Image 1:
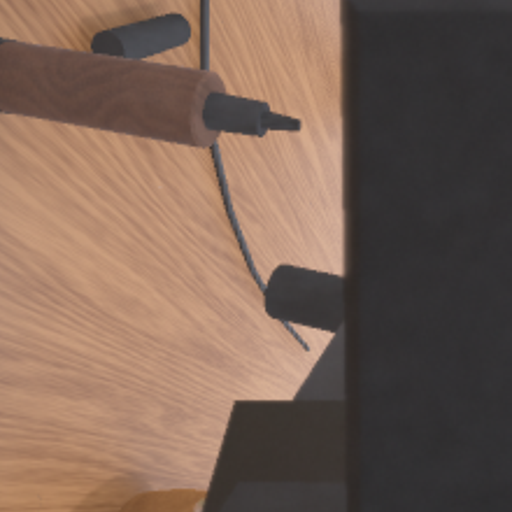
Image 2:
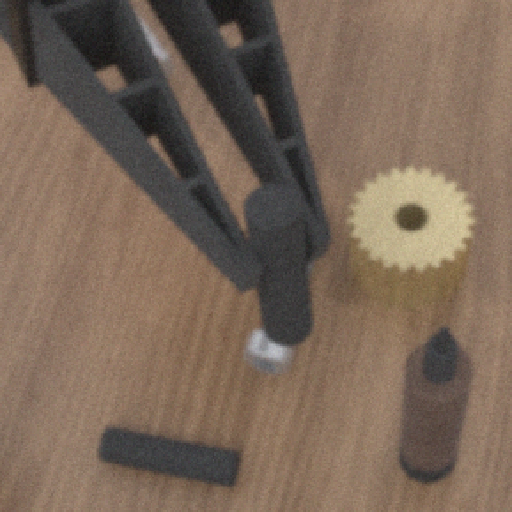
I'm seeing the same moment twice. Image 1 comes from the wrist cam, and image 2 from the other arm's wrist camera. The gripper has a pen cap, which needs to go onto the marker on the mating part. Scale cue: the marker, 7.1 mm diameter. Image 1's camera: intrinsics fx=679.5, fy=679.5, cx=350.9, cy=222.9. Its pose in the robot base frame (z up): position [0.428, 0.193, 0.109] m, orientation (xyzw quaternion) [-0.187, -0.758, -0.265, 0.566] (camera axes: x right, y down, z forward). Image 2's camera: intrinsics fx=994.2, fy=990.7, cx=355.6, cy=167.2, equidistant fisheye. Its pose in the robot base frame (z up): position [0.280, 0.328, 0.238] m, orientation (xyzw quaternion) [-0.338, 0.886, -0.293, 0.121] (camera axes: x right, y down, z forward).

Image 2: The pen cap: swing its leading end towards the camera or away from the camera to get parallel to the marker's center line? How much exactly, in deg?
Away, 6°
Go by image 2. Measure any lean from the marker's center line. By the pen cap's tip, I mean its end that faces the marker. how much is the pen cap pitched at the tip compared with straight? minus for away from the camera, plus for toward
+6°
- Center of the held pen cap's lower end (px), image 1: [276, 290]
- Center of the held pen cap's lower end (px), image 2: [288, 326]
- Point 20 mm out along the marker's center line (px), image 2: [451, 277]
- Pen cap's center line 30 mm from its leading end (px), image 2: [275, 224]
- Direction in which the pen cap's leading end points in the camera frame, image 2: [0.02, 0.68, 0.73]
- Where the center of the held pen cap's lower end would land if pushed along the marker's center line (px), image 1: [260, 286]
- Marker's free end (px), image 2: [444, 330]
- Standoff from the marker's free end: 3.0 mm
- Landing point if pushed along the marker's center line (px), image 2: [289, 333]
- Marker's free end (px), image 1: [299, 125]
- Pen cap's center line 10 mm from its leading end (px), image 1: [330, 302]
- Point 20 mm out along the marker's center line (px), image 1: [408, 144]
